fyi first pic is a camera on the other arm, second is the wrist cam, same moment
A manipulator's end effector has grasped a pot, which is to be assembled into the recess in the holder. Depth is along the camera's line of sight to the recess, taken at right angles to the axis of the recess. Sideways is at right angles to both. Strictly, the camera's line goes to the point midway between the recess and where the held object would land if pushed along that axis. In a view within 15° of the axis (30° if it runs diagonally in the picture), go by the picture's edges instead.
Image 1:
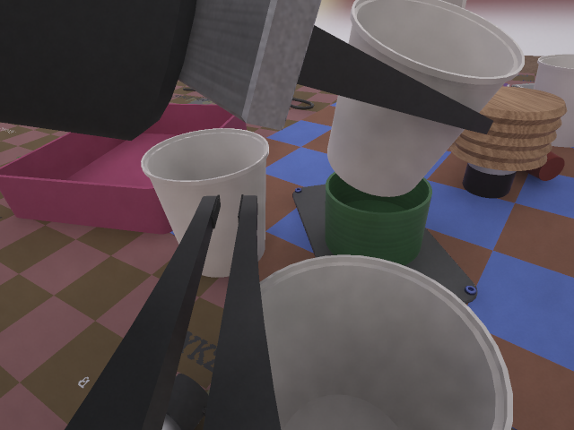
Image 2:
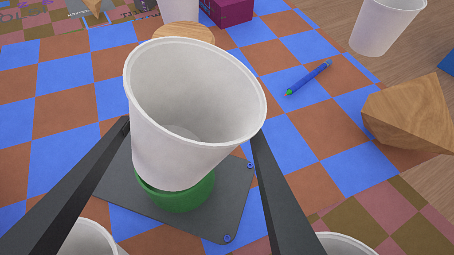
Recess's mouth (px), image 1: (377, 185)
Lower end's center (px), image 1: (373, 160)
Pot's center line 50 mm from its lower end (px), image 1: (419, 66)
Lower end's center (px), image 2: (172, 155)
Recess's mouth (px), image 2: (174, 158)
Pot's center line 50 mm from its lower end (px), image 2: (193, 104)
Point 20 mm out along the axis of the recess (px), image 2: (168, 143)
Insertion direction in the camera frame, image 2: [-0.02, 0.58, 0.81]
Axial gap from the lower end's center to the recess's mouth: 17.9 mm
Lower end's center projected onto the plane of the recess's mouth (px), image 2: (176, 167)
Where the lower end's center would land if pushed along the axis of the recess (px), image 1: (370, 191)
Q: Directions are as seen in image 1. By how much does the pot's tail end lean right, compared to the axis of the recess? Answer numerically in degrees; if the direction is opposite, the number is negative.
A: 16.1
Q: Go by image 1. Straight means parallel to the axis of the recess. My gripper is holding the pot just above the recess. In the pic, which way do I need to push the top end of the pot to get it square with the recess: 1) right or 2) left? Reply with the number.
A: 2
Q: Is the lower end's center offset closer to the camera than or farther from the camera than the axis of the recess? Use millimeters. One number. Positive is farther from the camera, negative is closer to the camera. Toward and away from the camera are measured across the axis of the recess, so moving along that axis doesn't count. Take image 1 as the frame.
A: -6.9
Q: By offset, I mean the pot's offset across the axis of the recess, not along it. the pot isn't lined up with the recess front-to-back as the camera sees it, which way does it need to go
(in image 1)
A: back, away from the camera
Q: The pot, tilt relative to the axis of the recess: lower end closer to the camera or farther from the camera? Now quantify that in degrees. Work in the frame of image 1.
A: Farther, 14.1°
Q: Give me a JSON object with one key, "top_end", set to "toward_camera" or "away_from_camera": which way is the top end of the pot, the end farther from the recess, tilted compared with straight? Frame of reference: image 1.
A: {"top_end": "toward_camera"}
